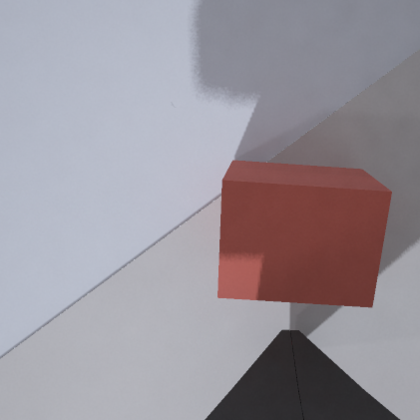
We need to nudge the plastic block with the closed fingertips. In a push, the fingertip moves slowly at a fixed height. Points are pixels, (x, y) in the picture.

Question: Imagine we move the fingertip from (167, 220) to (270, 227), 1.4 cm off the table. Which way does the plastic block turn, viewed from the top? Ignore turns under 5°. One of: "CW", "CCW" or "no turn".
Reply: no turn
